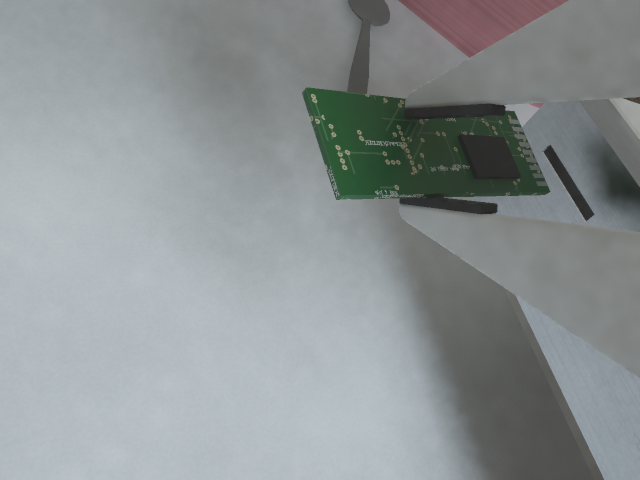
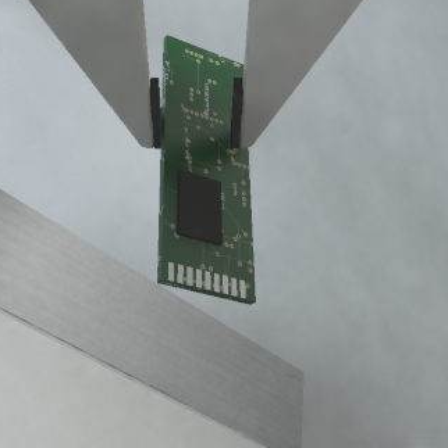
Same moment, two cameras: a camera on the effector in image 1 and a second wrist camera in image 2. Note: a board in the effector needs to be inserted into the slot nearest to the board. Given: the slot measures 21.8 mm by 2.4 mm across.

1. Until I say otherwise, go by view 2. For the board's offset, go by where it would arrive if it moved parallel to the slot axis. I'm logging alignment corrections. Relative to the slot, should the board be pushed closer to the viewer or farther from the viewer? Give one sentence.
It should be pushed closer to the viewer.
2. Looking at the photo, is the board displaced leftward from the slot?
No
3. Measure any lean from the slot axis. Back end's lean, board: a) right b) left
b
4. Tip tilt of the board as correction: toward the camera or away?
As correction, the tip should be tilted 7° toward the camera.
